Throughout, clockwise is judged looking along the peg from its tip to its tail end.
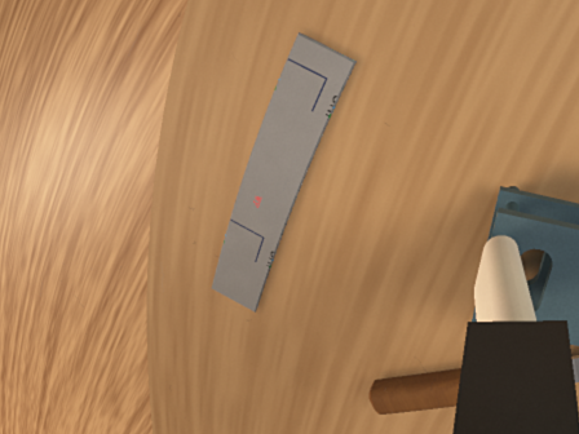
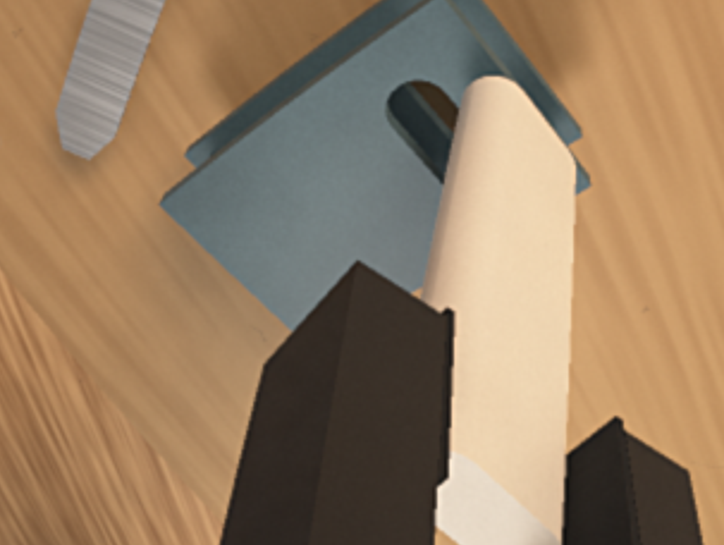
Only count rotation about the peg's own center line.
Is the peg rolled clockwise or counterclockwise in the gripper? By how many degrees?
counterclockwise, 15°
